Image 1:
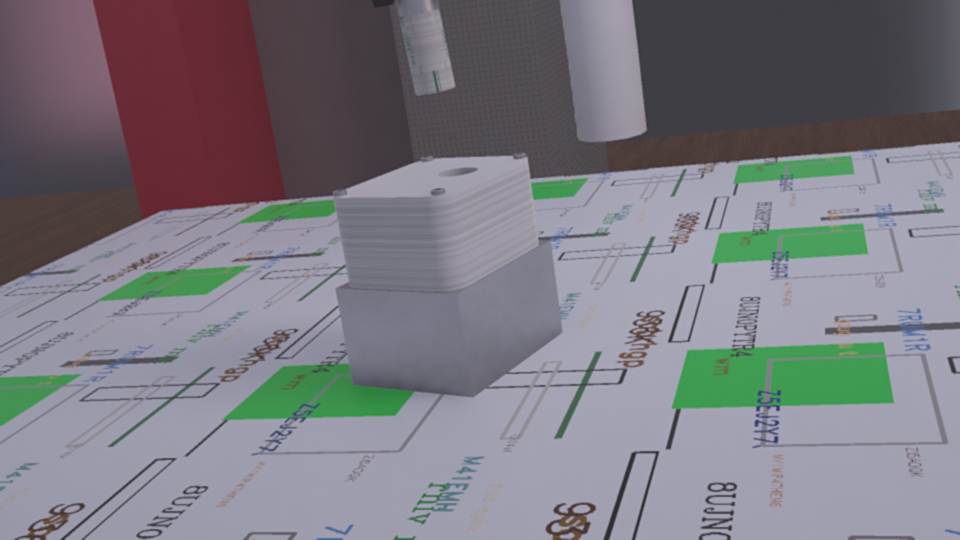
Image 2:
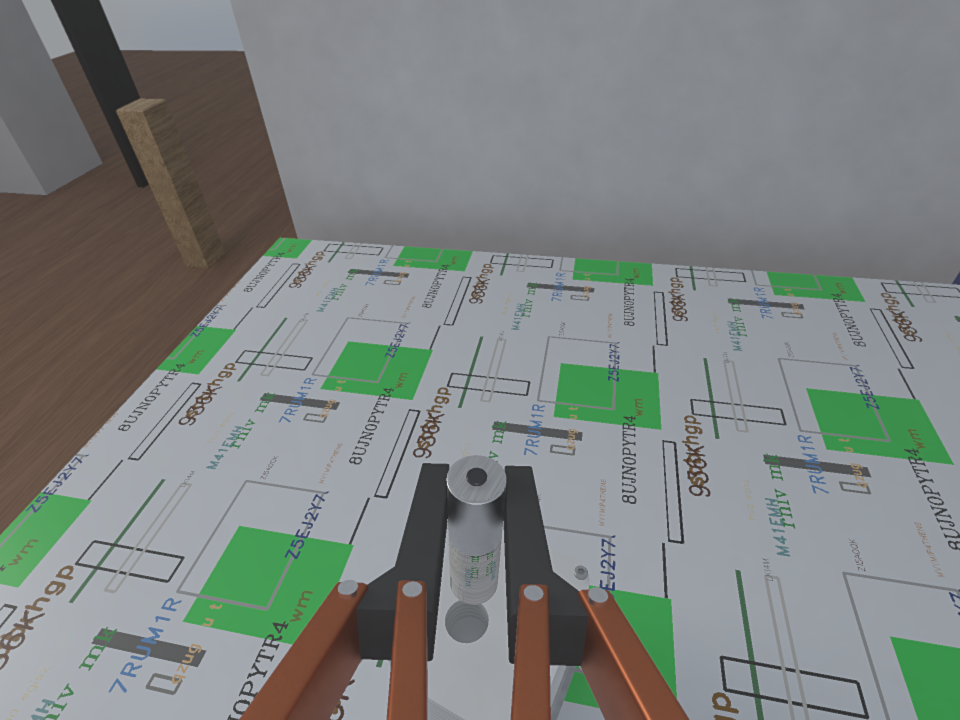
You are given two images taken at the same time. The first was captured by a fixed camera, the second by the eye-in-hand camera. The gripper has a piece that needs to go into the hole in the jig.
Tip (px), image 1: (435, 91)
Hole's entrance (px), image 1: (457, 171)
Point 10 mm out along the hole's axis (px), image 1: (454, 150)
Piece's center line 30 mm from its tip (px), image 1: (421, 24)
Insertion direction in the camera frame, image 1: [0.14, 0.95, 0.27]
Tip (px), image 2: (473, 581)
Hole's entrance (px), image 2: (466, 620)
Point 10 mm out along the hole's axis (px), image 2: (465, 609)
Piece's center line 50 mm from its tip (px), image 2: (475, 506)
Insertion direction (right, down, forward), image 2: [0.04, 0.75, 0.66]
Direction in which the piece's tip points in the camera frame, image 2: [-0.02, 0.75, 0.66]
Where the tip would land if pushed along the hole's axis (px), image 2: (477, 624)
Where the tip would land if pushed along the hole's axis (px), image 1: (448, 172)
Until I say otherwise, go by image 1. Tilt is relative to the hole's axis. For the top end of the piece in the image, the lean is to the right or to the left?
left
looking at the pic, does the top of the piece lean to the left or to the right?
left
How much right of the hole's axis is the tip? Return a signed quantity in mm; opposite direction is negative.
-5
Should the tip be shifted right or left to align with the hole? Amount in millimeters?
Right, 5 mm
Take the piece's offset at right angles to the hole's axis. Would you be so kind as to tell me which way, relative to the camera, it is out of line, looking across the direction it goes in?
Away from the camera
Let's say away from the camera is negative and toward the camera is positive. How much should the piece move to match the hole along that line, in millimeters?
+2 mm
